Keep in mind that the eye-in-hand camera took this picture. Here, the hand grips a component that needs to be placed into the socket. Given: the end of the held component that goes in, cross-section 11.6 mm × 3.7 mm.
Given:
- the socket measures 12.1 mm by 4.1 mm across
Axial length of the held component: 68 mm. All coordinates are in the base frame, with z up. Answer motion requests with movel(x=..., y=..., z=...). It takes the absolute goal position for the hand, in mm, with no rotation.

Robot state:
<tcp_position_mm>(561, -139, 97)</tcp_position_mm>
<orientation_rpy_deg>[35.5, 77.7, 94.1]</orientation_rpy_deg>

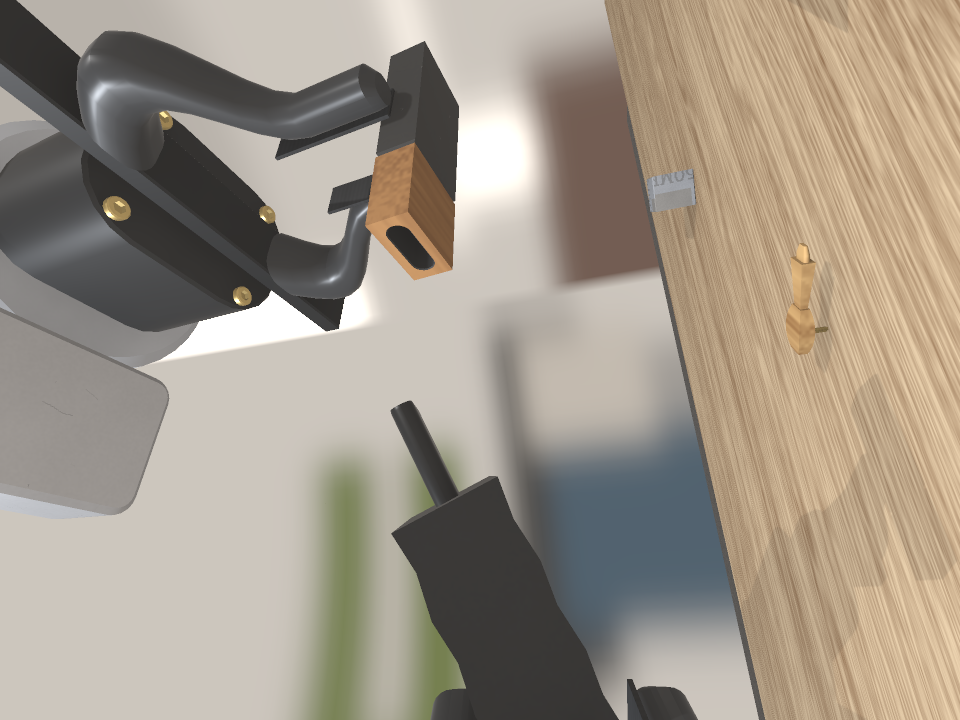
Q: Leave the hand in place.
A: movel(x=561, y=-139, z=97)
